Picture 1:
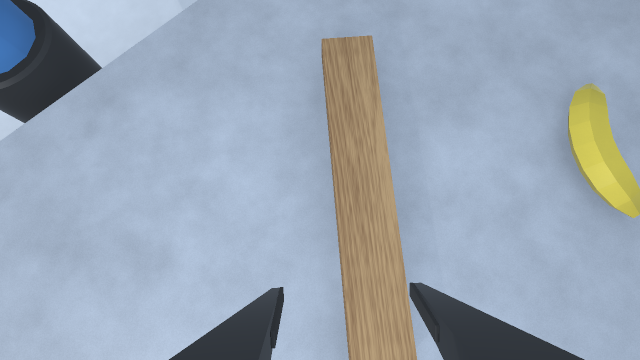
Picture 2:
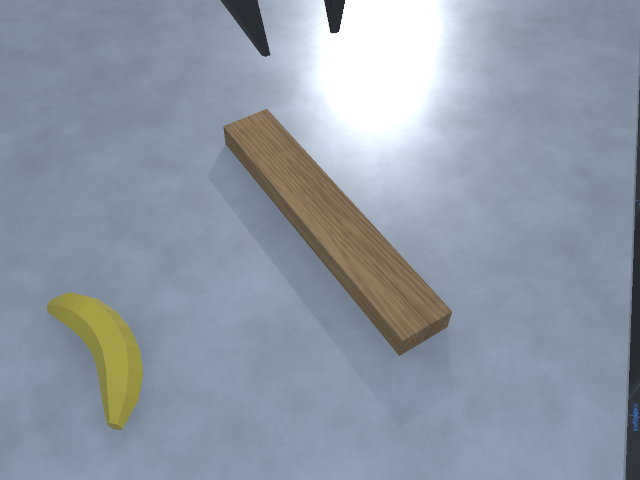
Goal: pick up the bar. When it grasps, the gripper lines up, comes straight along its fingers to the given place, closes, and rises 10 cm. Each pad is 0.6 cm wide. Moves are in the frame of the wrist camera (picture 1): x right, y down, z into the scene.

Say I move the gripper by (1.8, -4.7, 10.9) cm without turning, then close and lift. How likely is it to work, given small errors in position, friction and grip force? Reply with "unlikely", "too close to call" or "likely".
too close to call

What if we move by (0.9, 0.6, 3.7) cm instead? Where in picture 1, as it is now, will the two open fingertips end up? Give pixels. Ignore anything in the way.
(308, 281) and (408, 277)

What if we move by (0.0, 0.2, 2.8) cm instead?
(289, 279) and (394, 276)

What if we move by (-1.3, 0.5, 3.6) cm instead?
(265, 279) and (365, 275)

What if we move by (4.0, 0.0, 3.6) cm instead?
(370, 270) and (470, 267)

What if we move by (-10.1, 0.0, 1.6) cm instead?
(63, 282) and (176, 278)

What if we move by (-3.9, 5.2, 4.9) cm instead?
(220, 359) and (314, 356)

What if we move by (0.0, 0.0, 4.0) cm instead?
(291, 268) and (389, 265)
